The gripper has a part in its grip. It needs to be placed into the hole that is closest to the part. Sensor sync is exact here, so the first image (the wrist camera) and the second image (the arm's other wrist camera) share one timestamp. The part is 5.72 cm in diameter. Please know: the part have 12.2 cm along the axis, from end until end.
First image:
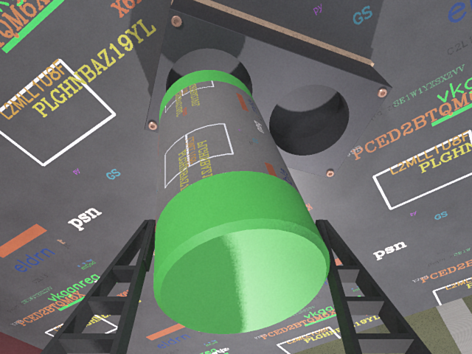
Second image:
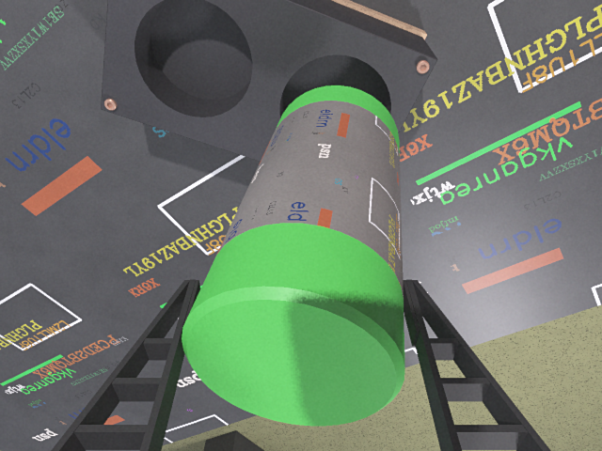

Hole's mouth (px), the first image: [209, 92]
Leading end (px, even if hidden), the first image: [208, 115]
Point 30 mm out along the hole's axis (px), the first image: [208, 113]
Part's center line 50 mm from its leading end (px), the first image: [218, 162]
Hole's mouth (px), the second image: [335, 112]
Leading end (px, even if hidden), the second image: [336, 143]
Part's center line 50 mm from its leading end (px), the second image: [323, 205]
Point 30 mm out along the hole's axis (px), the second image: [336, 137]
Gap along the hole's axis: 3.51 cm
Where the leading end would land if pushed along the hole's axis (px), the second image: [335, 113]
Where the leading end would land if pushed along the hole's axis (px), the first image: [209, 91]
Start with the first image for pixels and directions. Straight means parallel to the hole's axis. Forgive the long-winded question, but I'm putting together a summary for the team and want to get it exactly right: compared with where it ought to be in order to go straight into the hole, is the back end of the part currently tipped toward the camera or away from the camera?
Toward
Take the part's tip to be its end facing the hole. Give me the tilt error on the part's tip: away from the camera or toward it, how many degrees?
Away from the camera, 2°
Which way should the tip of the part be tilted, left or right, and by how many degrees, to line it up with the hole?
Right, 7 degrees
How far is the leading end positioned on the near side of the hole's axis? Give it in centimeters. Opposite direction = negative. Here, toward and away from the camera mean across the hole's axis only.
0.09
